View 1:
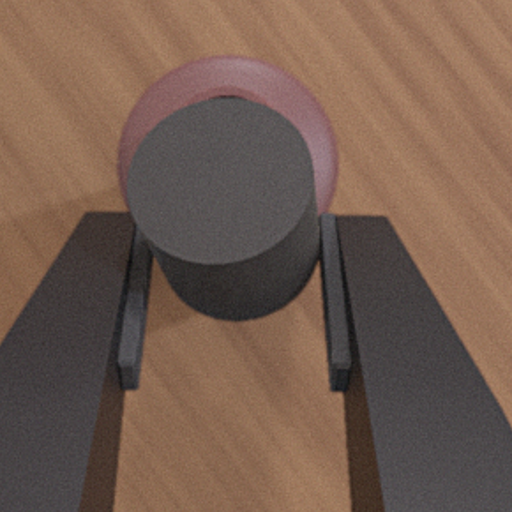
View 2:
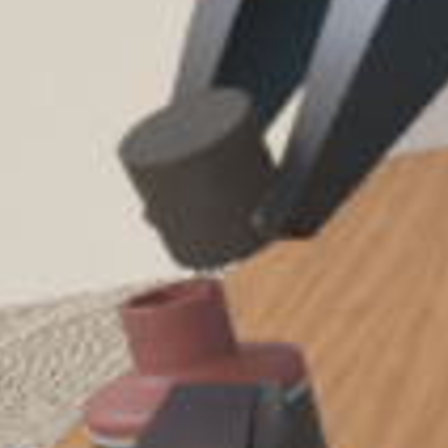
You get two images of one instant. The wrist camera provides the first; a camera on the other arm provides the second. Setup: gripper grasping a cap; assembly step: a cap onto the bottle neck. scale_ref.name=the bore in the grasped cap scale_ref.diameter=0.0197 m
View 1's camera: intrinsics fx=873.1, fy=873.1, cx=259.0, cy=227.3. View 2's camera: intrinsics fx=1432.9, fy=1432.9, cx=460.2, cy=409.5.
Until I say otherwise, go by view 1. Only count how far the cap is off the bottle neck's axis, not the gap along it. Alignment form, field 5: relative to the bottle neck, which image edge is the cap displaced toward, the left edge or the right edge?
Right edge

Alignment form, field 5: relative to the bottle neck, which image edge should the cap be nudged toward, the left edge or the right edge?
Left edge

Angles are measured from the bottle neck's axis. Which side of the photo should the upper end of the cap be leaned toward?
The right.

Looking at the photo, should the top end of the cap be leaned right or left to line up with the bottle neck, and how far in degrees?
Right, 7°

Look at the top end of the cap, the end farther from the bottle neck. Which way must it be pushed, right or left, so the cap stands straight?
Right

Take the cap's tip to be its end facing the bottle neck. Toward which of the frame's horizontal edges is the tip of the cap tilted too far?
Toward the bottom edge

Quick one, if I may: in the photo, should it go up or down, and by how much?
Up, 17.9 mm

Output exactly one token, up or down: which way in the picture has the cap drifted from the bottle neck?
down
